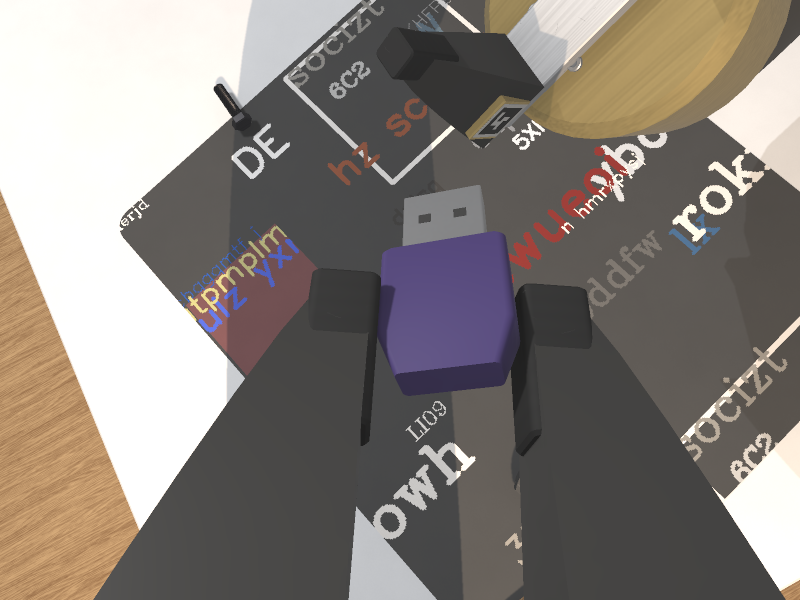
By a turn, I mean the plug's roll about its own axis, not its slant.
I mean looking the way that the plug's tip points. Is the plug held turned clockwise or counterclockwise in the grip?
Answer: counterclockwise

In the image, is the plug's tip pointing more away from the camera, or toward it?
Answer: away
